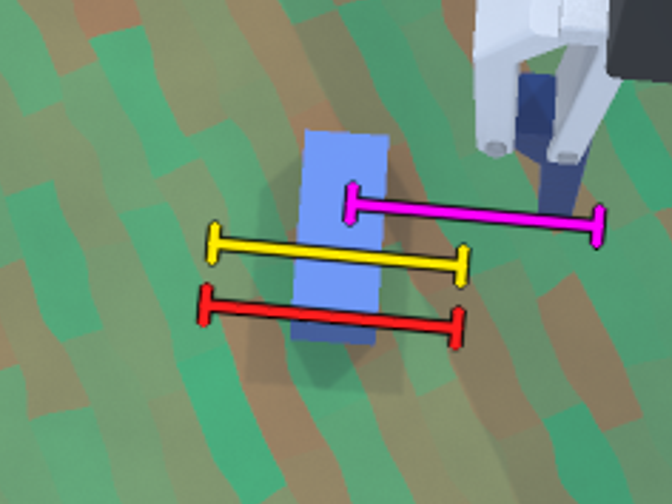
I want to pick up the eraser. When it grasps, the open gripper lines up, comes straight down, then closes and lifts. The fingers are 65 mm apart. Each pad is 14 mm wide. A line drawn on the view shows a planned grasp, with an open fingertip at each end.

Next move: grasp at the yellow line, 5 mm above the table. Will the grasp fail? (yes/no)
no
